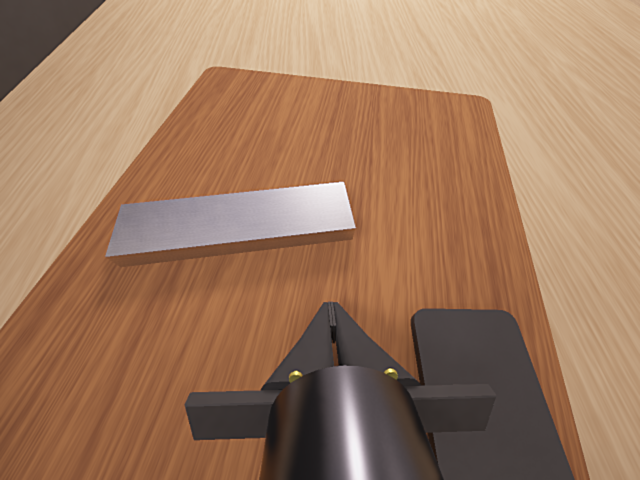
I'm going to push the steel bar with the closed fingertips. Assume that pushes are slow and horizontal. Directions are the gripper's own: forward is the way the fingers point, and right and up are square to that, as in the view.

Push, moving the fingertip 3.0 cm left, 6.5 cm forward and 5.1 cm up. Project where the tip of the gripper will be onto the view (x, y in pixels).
(287, 207)

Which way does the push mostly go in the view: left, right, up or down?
up

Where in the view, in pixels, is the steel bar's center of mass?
(238, 222)

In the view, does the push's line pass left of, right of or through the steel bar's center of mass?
Right of it

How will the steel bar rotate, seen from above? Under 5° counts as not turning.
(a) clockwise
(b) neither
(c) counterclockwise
c
